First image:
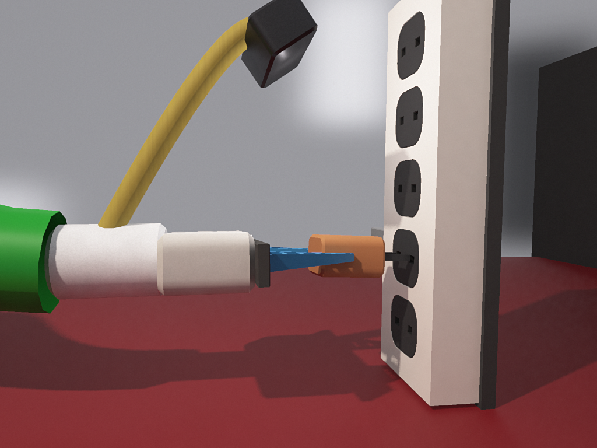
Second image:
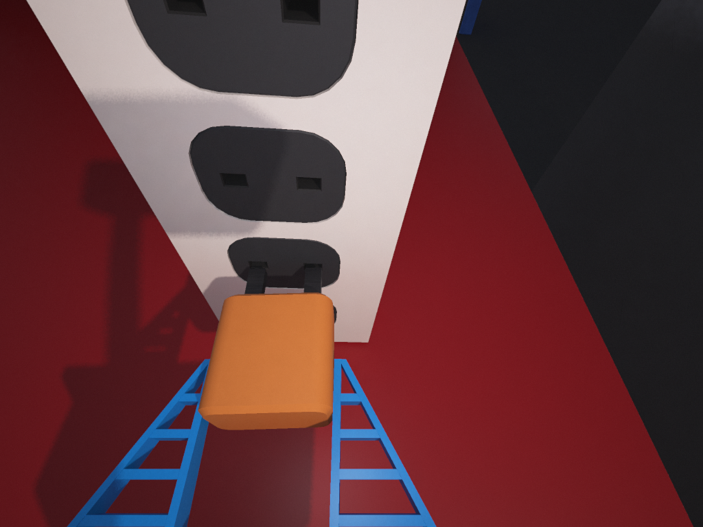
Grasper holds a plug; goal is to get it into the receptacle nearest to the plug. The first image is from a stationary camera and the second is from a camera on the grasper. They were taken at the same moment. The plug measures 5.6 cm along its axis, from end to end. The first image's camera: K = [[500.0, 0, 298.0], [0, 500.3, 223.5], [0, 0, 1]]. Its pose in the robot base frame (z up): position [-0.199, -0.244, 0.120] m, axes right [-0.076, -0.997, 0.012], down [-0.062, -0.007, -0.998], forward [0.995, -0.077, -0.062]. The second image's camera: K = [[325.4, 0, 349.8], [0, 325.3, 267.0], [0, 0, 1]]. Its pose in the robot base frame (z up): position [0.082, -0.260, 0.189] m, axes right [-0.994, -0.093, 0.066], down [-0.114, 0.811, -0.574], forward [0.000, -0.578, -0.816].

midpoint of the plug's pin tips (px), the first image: (401, 256)
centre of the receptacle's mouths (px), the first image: (404, 257)
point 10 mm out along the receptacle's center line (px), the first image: (389, 257)
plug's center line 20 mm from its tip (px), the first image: (371, 255)
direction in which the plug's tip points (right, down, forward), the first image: [0.98, 0.03, 0.20]
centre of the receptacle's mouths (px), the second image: (285, 266)
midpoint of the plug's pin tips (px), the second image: (286, 270)
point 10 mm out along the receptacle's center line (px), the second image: (282, 287)
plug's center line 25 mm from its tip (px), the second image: (280, 326)
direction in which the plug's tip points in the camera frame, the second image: [-0.03, -0.80, 0.60]
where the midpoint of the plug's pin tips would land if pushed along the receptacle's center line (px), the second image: (287, 265)
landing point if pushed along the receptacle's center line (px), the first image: (405, 256)
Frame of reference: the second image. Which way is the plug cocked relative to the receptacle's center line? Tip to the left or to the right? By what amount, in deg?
left, 1°
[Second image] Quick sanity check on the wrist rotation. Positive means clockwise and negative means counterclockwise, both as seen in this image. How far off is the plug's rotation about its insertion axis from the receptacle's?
-4°
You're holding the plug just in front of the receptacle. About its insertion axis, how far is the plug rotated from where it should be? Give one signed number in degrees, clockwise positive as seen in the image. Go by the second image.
-4°
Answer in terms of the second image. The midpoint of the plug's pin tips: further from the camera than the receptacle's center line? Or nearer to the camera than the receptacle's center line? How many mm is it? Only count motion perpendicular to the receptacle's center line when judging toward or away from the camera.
nearer, 0.9 mm
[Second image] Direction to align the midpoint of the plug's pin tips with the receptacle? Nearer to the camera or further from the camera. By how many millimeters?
further, 0.9 mm
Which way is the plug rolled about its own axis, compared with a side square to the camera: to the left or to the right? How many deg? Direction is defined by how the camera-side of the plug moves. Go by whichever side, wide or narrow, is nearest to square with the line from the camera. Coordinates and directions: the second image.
left, 13°
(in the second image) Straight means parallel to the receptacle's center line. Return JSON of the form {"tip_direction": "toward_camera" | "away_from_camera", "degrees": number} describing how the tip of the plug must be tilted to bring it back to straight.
{"tip_direction": "toward_camera", "degrees": 2}
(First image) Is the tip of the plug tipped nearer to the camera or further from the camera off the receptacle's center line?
further
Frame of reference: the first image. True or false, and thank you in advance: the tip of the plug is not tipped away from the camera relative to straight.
False
